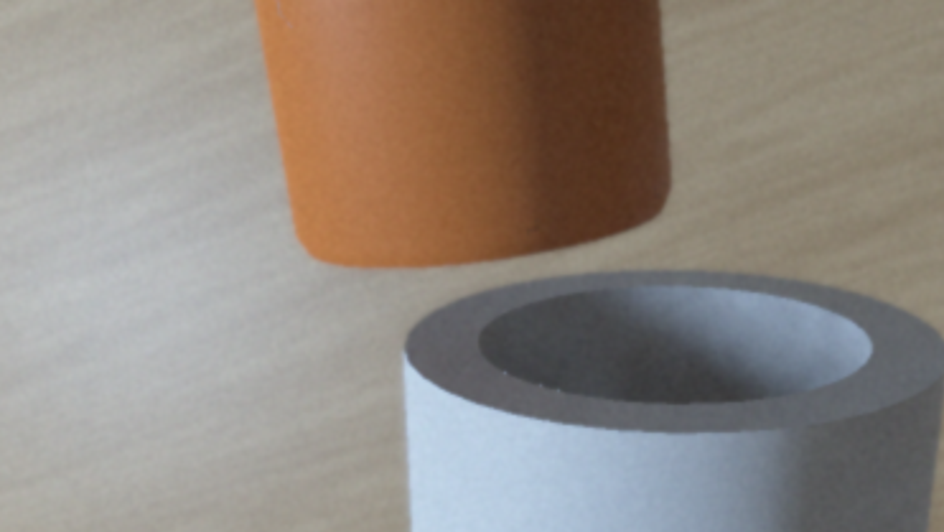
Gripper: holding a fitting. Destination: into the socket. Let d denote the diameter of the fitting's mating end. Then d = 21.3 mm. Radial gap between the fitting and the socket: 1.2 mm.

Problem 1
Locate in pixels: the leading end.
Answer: (485, 224)
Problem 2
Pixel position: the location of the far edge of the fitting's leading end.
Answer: (495, 193)
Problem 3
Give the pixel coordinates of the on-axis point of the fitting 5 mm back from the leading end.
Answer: (473, 133)
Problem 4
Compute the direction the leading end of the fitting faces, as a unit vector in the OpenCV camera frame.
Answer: [0.12, 0.89, 0.43]
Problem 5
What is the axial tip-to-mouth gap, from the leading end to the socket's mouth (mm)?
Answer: 7.9 mm
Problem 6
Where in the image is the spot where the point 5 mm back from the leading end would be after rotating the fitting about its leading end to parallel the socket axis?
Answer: (483, 133)
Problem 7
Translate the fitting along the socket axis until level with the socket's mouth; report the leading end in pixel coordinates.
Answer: (487, 359)
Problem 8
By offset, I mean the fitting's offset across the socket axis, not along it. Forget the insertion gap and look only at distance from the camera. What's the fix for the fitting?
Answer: Move it away from the camera.
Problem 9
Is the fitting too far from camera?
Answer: No
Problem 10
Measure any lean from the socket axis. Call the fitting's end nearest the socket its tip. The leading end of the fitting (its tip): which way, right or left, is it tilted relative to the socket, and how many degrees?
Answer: Right, 6°
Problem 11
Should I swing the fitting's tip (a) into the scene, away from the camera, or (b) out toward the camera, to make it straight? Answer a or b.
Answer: a
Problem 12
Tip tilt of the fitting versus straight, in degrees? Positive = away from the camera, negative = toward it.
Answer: -2°
